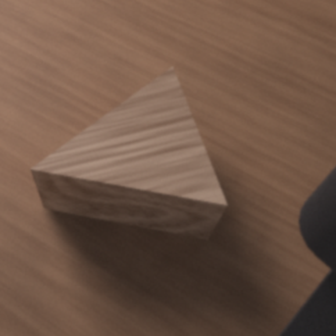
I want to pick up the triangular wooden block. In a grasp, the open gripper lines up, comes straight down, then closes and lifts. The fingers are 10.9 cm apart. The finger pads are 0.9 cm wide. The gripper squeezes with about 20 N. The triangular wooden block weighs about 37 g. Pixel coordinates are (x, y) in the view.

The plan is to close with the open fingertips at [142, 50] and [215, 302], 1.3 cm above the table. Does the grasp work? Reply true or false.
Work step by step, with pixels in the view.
Way in: clear.
The fingers overlap it by 2.4 cm from their tips.
Width at the pads: 5.5 cm
Once gripped, the pads press on it head-on.
Weight: about 37 g
Center of mass: [140, 165], 1.7 cm horizontally from the middle of where it's gripped
The pads can hold that.
Answer: true
